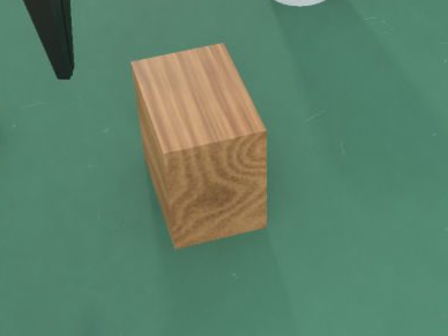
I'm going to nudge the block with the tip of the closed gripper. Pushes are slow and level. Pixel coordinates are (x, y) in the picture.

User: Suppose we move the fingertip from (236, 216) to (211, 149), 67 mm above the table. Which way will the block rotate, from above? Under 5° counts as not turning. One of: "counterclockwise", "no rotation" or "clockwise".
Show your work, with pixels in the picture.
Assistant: In the picture, it goes mostly up.
The center of mass is at (199, 145). Projected to the push's height, it's at (196, 112).
The push's line passes through the center of mass.
Pushing up, through the center of mass, slides it with almost no turn.
Answer: no rotation
